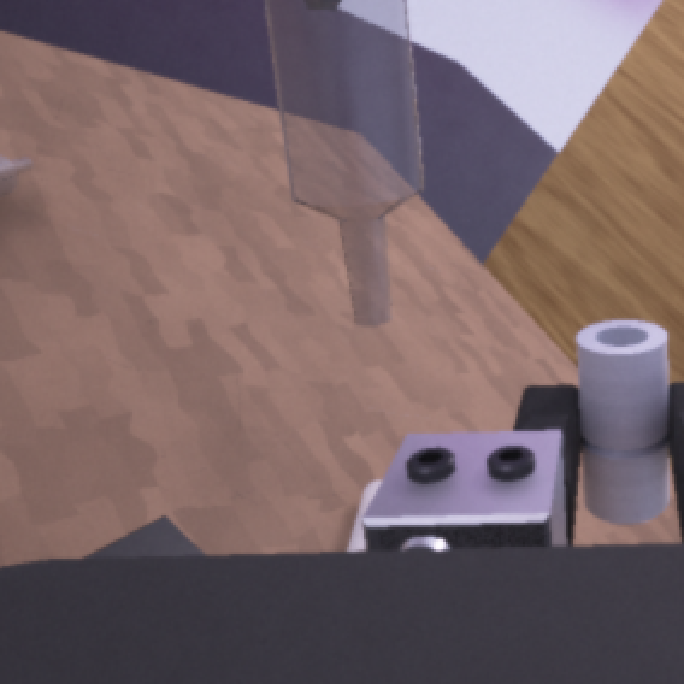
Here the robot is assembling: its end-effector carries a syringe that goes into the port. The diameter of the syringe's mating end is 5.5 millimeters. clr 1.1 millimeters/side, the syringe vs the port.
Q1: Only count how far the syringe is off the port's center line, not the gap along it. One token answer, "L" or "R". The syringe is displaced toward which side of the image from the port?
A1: L
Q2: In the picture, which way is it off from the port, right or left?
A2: left
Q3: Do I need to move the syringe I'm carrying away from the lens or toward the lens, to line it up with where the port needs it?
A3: I need to move it away from the lens.
